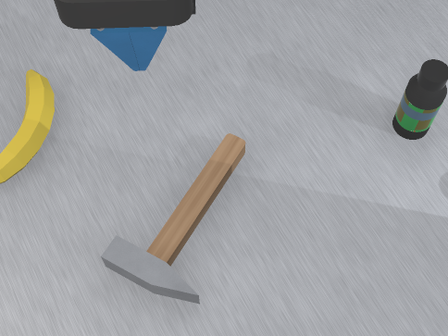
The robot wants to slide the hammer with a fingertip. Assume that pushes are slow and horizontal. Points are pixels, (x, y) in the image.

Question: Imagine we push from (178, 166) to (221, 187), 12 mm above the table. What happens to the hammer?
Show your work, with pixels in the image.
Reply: In the image, it goes mostly right.
The center of mass is at (151, 263).
The push's line passes above the center of mass.
Pushing right, above the center of mass, turns it clockwise.
Answer: It slides, and turns clockwise by about 15° (seen from above).
